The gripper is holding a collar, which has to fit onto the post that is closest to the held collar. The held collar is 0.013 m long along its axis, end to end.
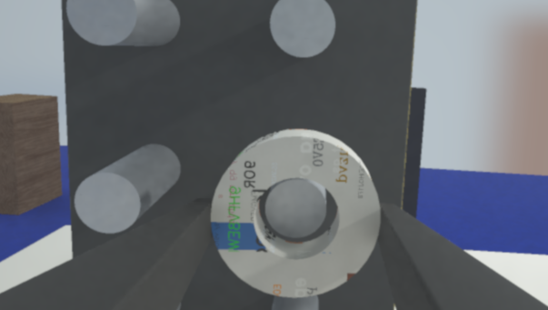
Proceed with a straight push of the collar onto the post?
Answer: Yes. It's lined up and straight, so push it straight on.
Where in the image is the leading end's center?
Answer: [298, 205]
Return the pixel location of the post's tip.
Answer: [295, 208]
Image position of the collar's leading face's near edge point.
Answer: [308, 129]
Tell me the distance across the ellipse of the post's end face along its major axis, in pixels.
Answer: 61 px
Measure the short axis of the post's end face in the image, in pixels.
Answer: 58 px
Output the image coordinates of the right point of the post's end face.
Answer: [326, 212]
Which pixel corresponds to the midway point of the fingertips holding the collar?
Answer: [297, 215]
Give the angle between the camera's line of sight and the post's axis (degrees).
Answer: 18 degrees
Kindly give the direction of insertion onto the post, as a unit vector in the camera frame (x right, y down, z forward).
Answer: [-0.09, -0.18, 0.98]
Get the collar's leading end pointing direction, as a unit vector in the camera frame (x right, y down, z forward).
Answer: [-0.10, -0.18, 0.98]
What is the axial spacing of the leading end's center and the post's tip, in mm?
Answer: 1.1 mm
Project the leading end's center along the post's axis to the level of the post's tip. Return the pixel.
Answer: [298, 204]
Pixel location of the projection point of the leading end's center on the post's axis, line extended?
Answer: [295, 210]
